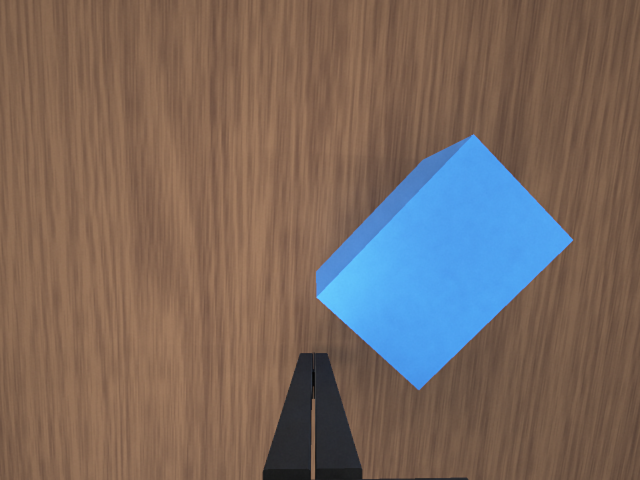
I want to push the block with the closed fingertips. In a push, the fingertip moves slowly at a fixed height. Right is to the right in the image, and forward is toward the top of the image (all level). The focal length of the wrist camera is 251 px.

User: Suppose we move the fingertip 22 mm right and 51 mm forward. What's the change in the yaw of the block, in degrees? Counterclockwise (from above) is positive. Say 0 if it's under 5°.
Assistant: -17

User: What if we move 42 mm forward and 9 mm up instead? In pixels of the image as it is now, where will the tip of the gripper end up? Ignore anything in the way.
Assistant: [313, 293]

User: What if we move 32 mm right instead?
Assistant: [372, 363]

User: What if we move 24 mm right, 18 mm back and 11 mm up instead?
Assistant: [361, 411]

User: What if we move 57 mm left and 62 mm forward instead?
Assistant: [201, 250]

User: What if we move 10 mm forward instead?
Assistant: [313, 347]
